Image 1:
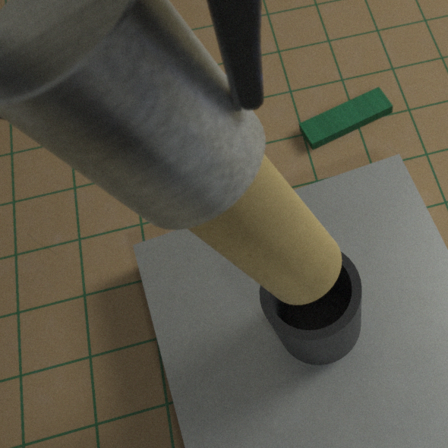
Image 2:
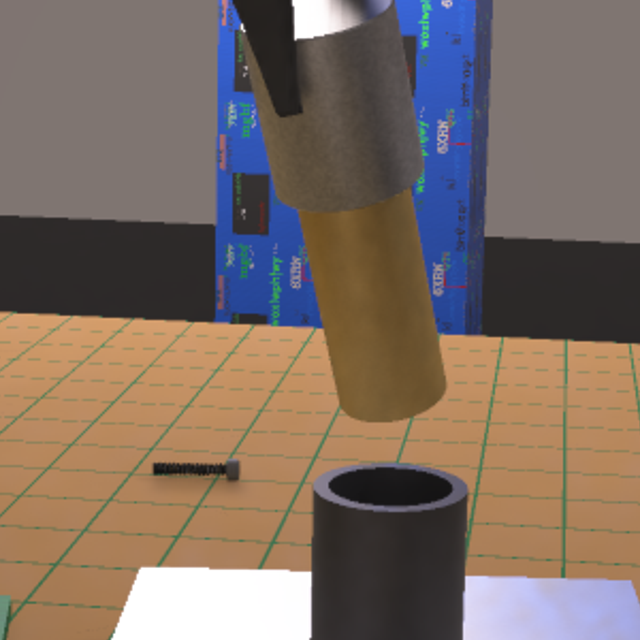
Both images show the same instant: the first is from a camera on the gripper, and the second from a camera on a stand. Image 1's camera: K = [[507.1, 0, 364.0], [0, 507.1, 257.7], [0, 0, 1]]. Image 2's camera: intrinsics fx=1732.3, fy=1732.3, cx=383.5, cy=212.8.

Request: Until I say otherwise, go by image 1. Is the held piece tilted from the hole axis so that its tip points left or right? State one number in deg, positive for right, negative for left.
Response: 17
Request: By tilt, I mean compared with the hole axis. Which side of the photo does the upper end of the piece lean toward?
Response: The left.
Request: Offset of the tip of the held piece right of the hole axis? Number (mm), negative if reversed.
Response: -0.2
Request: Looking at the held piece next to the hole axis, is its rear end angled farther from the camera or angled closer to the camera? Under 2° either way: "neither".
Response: farther
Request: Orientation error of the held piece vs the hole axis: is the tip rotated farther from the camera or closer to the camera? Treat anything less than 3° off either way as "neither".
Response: closer
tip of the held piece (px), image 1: [304, 266]
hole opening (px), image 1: [310, 289]
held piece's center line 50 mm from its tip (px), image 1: [213, 178]
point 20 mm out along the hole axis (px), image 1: [305, 270]
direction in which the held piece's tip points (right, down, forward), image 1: [0.32, 0.42, 0.85]
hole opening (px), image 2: [390, 486]
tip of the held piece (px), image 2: [392, 392]
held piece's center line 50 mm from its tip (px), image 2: [354, 201]
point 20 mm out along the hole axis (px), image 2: [393, 403]
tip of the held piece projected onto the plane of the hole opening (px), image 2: [390, 486]
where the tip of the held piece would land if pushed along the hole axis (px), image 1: [310, 289]
